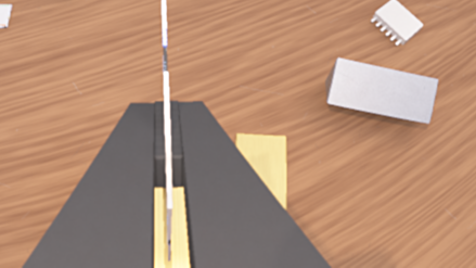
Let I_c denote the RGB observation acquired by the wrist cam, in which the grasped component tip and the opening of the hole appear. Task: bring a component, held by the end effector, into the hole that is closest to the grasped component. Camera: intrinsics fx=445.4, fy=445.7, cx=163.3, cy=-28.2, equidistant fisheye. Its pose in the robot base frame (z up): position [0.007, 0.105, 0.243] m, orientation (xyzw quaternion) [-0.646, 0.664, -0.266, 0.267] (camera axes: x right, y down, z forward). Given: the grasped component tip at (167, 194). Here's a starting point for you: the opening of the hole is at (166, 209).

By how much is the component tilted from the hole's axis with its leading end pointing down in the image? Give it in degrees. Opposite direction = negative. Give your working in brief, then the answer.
Leading end at (167, 194)
50 mm back along its center line: (167, 149)
If it were straight, that would be at (167, 149)
The difference has a component of 0.0 px up in the image
At about 3.12 px/mm, that's 0.0 / 3.12 = 0.0 mm
Its back end leans asin(0.0 / 50) = 0° that way
So: 0
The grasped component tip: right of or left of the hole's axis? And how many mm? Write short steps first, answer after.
Leading end at (167, 194), hole at (166, 209)
Gap along the axis ≈ 24.5 mm
Pushed straight in, it lands at (167, 209)
Its miss has a component of 1.0 px right
Scale that way ≈ 2.29 px/mm
Offset = 1.0 / 2.29 = 0.4 mm
So: 0.4 mm right
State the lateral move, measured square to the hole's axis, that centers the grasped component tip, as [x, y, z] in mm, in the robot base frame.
[-0.2, 0.4, 0.0]
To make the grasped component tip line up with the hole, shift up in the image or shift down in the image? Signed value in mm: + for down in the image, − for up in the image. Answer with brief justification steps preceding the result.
Leading end at (167, 194), hole at (166, 209)
Gap along the axis ≈ 24.5 mm
Pushed straight in, it lands at (167, 209)
Its miss has a component of 0.3 px up in the image
Scale that way ≈ 2.12 px/mm
Offset = 0.3 / 2.12 = 0.1 mm
So: 0.1
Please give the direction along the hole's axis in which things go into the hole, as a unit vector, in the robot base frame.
[0.00, 0.00, -1.00]
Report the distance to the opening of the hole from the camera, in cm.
20.4 cm
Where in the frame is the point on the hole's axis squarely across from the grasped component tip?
(166, 195)
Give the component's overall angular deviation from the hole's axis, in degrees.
0
